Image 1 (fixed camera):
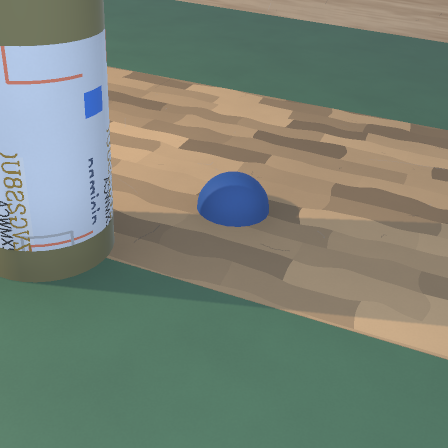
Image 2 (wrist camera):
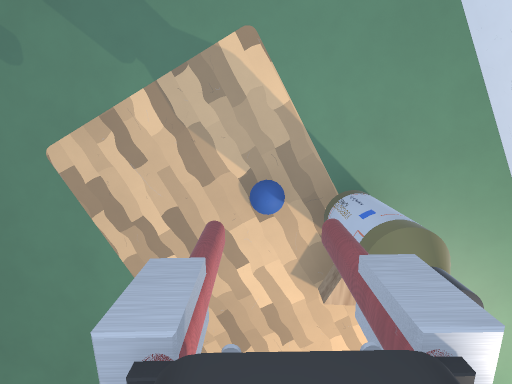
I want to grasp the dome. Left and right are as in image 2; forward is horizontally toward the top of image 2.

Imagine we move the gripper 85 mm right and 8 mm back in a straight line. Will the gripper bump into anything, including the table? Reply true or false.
true
